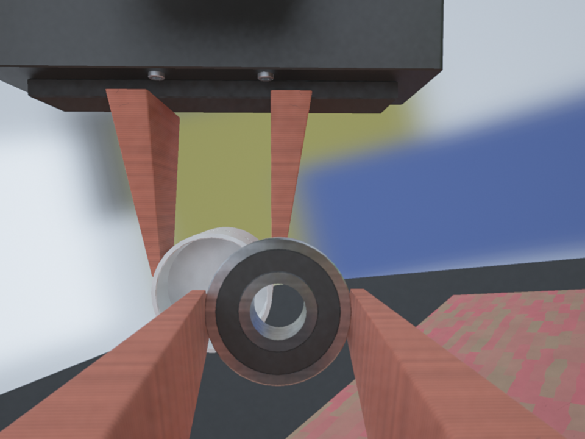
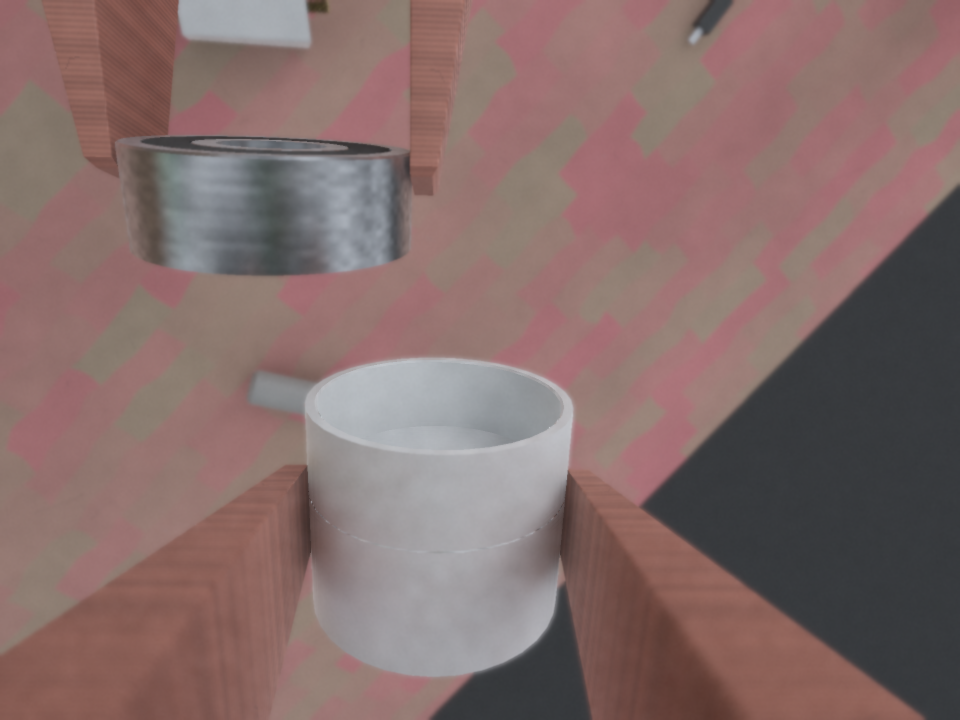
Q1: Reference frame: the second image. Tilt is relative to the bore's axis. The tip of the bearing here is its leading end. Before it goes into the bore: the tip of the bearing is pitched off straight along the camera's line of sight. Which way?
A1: Away from the lens
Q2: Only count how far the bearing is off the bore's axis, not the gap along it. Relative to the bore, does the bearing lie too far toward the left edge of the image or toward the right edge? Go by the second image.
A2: It lies too far toward the left edge.
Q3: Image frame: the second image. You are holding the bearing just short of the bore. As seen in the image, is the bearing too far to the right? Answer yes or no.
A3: No
